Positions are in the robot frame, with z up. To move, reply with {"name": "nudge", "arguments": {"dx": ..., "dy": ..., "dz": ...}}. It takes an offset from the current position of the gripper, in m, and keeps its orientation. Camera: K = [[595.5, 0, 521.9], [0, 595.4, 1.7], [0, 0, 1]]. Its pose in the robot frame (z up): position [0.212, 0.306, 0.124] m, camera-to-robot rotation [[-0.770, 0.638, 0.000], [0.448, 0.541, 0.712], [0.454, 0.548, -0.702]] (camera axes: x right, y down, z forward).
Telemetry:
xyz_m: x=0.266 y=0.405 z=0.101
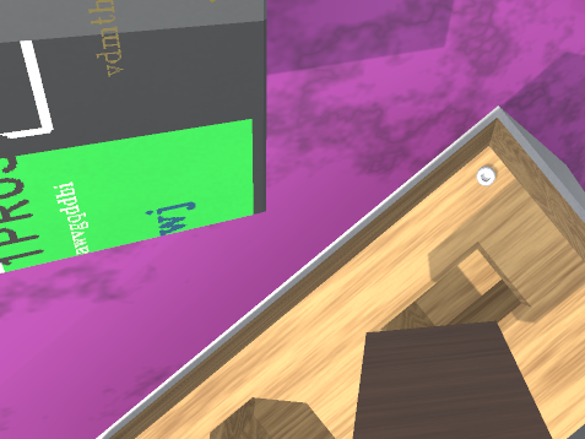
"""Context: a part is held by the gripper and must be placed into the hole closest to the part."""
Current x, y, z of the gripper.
x=0.266 y=0.405 z=0.101
